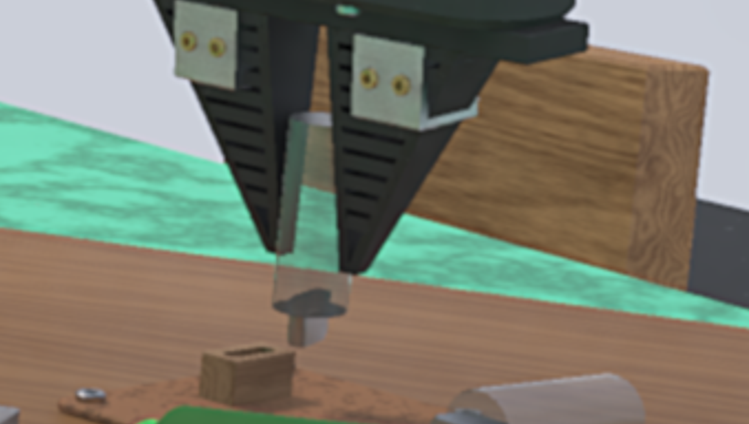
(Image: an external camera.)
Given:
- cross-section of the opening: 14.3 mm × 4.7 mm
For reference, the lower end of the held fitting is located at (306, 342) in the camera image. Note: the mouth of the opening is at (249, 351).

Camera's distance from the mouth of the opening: 53.9 cm
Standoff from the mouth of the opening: 4.0 mm
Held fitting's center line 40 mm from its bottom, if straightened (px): (324, 151)
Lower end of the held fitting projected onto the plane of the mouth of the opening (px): (304, 361)

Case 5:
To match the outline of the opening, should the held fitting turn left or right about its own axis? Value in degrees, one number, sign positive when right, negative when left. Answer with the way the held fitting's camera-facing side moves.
-15

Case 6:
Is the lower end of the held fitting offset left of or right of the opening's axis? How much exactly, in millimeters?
Right, 11.6 mm

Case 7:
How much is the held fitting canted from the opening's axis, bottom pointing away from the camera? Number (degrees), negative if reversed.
2

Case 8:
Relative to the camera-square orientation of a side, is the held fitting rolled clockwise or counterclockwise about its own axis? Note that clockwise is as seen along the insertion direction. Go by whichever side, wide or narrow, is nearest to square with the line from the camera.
Clockwise

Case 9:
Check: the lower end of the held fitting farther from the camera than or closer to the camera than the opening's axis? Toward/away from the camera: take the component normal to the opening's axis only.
Closer

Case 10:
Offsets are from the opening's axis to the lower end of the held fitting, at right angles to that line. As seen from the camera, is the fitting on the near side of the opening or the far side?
near

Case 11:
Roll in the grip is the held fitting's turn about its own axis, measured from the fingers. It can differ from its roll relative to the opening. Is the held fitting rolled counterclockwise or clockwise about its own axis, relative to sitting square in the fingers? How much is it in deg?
Counterclockwise, 15 degrees
